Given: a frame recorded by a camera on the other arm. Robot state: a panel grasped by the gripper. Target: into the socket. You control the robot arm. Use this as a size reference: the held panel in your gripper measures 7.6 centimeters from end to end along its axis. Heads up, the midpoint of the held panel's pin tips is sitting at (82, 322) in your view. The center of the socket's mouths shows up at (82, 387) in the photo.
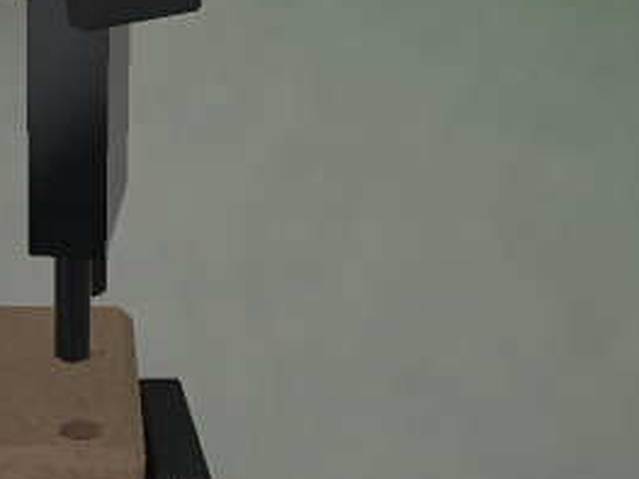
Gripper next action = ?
Roll the panel 5 degrees counterclockwise, as seen from its back end. Then slide it straight in.
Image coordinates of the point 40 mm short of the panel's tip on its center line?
(84, 39)
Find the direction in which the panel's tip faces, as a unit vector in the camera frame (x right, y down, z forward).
[0.00, 0.96, 0.27]
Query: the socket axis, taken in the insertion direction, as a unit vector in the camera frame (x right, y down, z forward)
[0.00, 0.96, 0.27]
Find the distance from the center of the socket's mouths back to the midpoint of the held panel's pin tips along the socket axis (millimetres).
10 mm
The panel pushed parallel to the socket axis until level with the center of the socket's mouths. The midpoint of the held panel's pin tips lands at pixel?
(82, 387)
